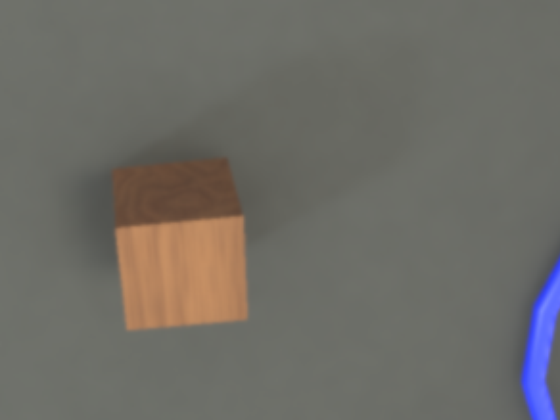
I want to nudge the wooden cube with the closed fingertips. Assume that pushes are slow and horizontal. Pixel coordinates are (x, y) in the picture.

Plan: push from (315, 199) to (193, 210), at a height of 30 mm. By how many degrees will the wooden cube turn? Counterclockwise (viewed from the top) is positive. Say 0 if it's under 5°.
30
